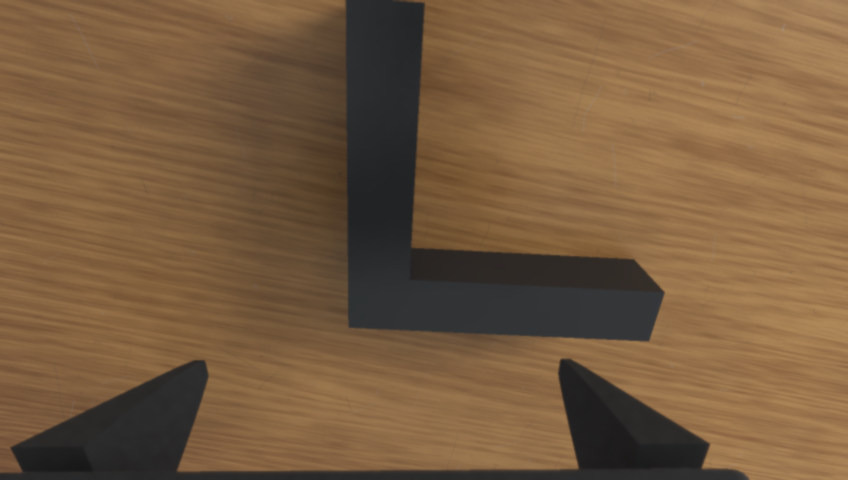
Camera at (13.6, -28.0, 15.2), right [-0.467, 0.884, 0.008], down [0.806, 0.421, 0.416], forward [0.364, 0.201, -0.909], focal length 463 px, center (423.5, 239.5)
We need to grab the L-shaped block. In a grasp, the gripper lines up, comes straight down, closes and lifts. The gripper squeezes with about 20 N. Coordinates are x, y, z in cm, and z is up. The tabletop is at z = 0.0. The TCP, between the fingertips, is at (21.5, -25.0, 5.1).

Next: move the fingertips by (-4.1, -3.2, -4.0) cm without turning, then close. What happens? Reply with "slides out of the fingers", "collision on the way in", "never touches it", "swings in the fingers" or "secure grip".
secure grip

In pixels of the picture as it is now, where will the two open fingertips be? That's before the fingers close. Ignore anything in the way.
(199, 145) and (514, 146)

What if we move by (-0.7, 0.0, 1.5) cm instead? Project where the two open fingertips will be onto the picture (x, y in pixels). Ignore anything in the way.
(188, 390) and (593, 389)
